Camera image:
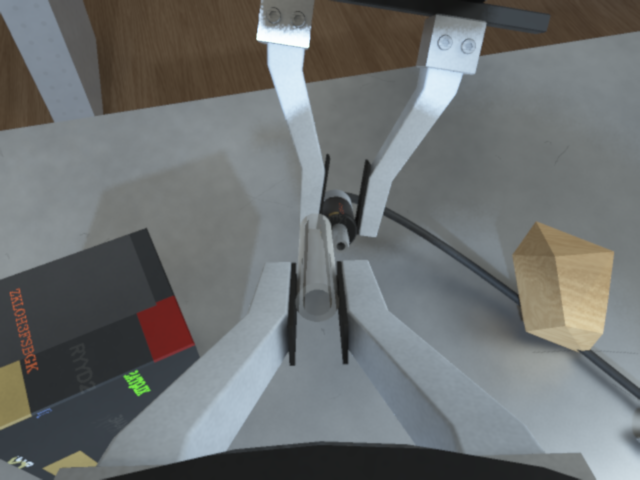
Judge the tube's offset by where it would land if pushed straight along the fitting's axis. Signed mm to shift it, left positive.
-7.9 mm

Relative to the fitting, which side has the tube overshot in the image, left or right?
Left

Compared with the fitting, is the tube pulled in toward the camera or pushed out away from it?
Pulled in
